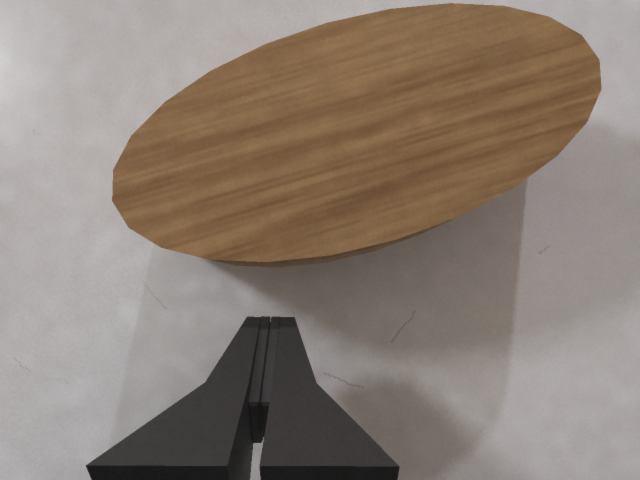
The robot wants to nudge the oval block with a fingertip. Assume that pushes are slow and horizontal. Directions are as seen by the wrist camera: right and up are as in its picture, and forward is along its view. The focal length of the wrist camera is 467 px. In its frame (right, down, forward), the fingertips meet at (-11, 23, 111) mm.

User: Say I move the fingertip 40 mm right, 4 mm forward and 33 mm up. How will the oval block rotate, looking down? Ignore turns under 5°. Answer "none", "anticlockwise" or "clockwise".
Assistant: anticlockwise

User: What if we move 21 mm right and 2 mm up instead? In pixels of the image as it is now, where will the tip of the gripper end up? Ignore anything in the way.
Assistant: (361, 325)

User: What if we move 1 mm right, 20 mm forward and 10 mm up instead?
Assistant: (282, 284)
